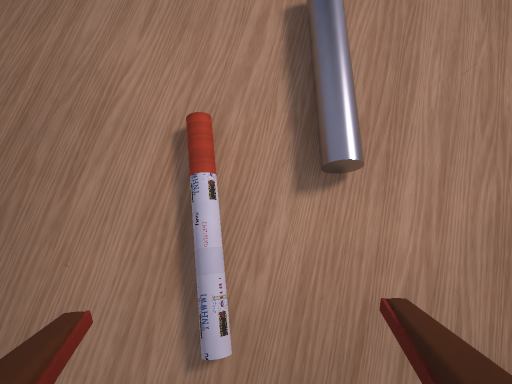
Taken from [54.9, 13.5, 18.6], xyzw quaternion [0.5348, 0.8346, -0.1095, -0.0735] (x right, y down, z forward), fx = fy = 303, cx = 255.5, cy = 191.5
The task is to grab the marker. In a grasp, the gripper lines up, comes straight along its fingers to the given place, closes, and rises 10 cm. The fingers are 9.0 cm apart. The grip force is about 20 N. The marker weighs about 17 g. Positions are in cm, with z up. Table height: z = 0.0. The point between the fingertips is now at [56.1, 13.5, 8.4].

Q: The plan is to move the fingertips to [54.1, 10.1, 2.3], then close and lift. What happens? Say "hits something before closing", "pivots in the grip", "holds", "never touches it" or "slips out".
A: never touches it

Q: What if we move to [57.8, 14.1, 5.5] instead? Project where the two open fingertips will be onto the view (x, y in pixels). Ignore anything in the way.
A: [119, 357] and [350, 346]

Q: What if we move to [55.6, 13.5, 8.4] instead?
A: [99, 302] and [384, 290]
